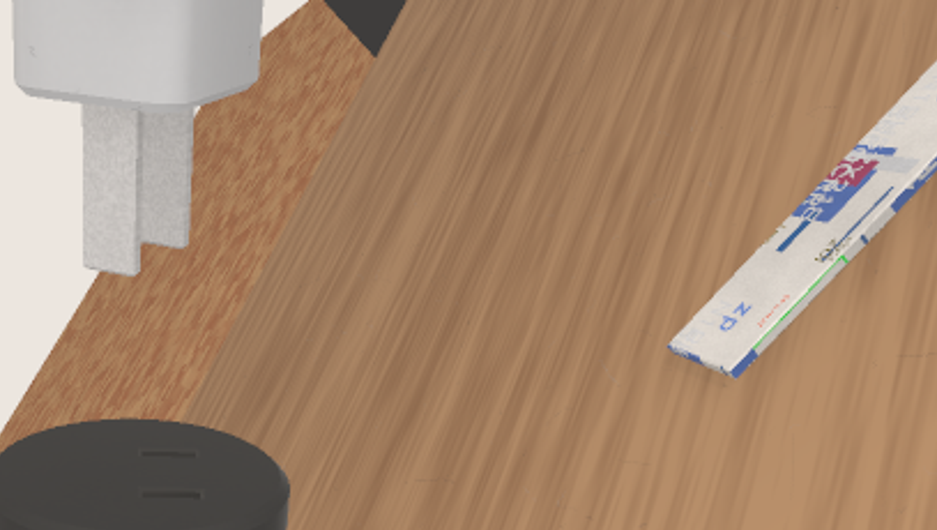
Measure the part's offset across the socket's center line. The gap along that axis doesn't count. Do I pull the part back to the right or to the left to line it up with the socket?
right

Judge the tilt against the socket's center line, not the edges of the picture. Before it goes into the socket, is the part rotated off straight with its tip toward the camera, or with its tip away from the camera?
It's rotated with its tip away from the camera.

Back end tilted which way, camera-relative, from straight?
Toward the camera.
